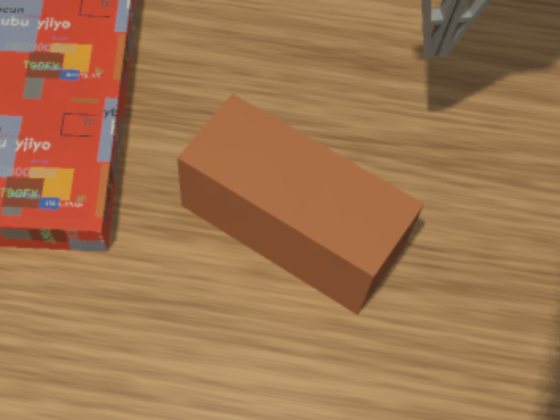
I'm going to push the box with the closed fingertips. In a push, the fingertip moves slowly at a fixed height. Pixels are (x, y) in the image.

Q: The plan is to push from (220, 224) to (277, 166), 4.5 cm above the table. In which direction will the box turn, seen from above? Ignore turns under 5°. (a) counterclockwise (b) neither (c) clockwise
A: c
